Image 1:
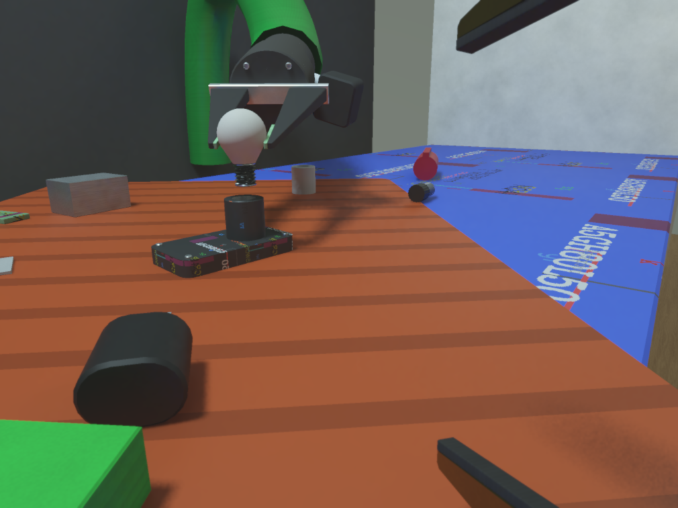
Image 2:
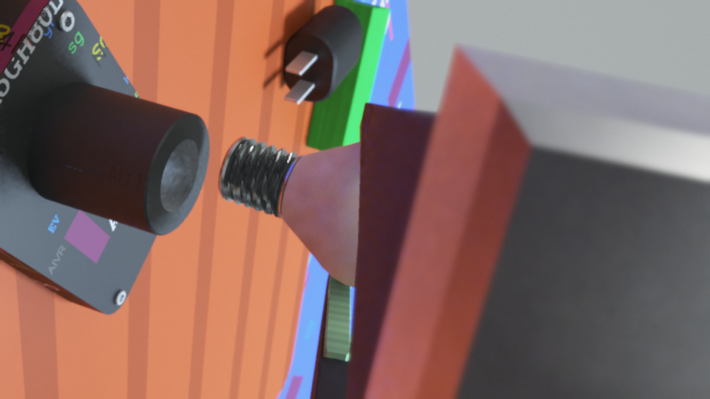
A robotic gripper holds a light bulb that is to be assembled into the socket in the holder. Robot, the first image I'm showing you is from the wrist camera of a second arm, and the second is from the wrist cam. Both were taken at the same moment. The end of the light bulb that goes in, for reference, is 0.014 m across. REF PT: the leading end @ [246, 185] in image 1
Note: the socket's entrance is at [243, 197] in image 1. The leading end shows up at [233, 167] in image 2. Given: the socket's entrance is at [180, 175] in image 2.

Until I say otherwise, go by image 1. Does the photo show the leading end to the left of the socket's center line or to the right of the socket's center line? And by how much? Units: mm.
right, 1.8 mm
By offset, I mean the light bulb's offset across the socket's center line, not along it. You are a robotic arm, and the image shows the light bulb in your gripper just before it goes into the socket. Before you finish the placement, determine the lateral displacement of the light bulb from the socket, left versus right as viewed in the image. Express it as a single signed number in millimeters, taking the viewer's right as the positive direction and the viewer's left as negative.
+1.8 mm
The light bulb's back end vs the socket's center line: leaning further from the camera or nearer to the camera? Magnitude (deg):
further, 1°
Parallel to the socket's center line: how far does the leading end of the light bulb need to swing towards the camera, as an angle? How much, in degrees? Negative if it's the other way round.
-1
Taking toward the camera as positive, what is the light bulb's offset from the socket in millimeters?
5.4 mm
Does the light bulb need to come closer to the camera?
No.
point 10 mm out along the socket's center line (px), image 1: [242, 182]
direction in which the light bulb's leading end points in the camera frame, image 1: [0.02, 0.96, 0.28]
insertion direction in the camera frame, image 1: [0.00, 0.96, 0.30]
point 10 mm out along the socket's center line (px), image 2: [225, 189]
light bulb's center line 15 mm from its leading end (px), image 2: [300, 189]
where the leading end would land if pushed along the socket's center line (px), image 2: [193, 155]
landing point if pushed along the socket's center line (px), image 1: [246, 199]
